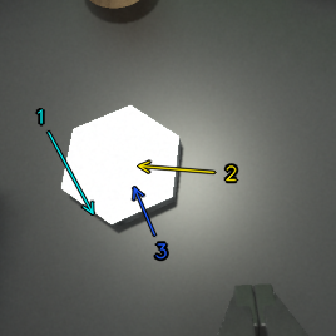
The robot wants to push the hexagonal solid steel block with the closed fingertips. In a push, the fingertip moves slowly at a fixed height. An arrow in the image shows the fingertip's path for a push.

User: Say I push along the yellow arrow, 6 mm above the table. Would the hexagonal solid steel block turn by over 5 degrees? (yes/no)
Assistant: no
